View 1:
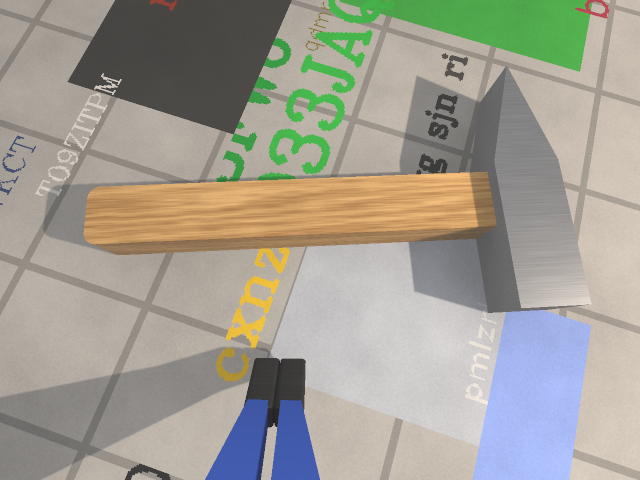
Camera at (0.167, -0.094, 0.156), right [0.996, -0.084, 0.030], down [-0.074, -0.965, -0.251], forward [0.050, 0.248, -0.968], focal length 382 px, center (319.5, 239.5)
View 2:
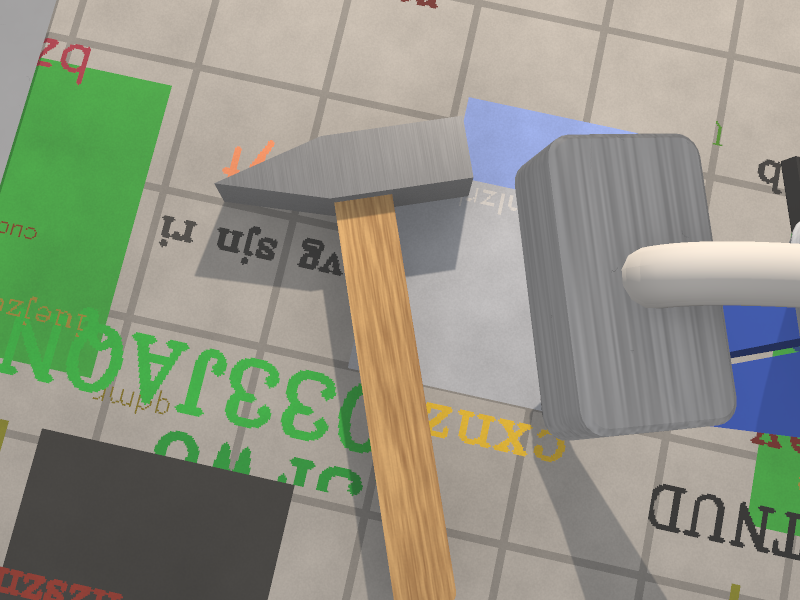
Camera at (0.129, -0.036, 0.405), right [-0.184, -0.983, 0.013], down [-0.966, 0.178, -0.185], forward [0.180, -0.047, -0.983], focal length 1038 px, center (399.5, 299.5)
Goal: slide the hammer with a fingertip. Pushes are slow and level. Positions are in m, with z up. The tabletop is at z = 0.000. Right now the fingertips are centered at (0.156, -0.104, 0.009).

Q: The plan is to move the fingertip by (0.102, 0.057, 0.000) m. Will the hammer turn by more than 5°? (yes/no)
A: no
